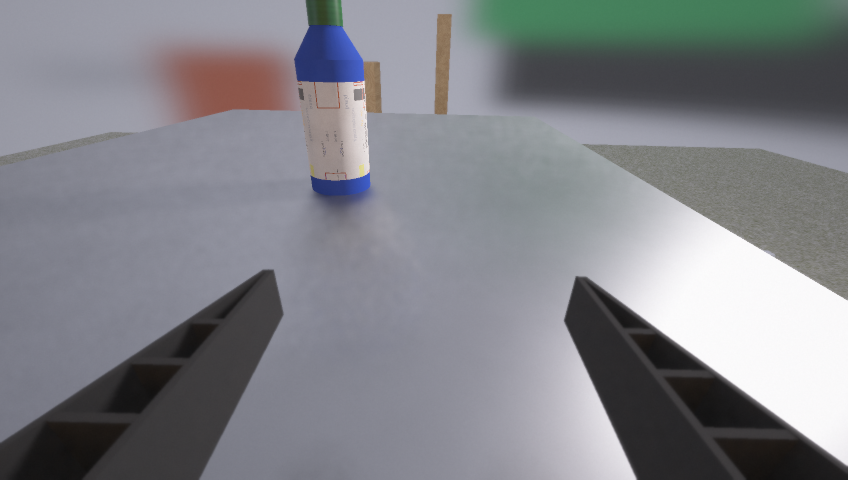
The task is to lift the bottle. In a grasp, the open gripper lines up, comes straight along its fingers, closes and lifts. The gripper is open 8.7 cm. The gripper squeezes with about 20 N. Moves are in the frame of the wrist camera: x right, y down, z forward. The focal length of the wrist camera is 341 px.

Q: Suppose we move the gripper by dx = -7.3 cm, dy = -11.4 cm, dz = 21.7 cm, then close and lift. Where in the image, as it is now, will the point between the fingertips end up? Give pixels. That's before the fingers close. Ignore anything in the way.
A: (345, 136)

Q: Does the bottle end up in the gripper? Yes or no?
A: Yes
